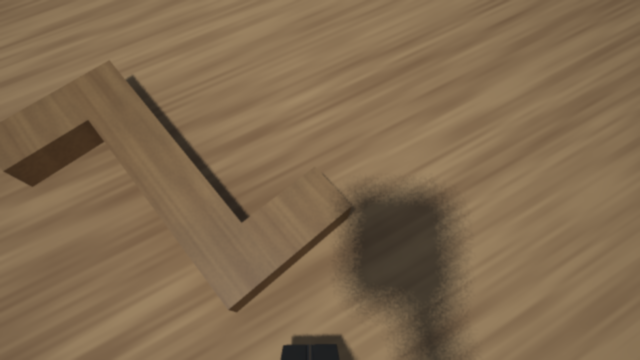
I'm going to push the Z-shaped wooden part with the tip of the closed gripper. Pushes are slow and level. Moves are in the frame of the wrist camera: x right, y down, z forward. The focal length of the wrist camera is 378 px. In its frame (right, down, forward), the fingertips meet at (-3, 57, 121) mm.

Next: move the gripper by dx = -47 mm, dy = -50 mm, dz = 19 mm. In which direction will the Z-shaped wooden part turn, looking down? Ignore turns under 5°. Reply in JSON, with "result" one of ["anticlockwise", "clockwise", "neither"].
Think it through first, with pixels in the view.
The push goes from (309, 358) to (184, 198).
In the view, it goes mostly up.
The center of mass is at (168, 177).
The push's line passes through the center of mass.
Pushing up, through the center of mass, slides it with almost no turn.
Answer: {"result": "neither"}
